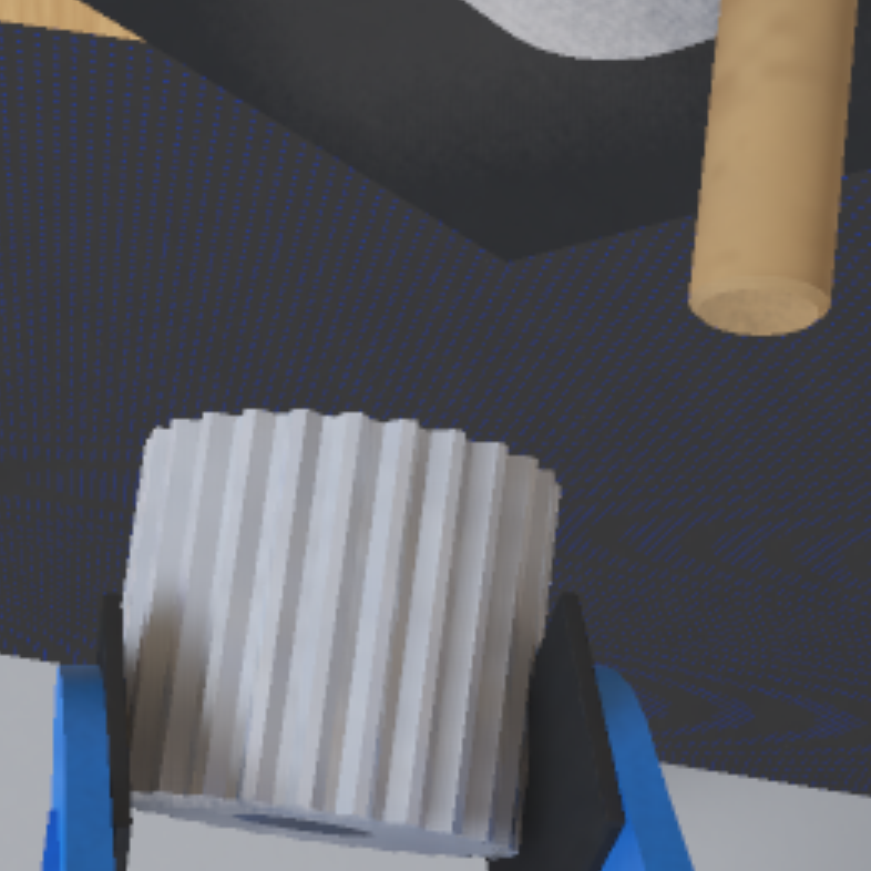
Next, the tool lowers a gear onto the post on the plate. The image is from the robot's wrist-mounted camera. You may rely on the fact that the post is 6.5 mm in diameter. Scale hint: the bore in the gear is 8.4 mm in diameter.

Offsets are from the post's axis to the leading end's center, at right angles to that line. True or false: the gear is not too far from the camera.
False
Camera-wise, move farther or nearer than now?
Nearer
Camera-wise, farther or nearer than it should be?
Farther
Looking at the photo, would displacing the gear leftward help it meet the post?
No
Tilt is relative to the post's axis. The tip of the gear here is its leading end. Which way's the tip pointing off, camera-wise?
Toward the camera.
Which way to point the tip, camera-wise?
Away from the camera.
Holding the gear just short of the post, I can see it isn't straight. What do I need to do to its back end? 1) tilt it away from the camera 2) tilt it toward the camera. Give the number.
2
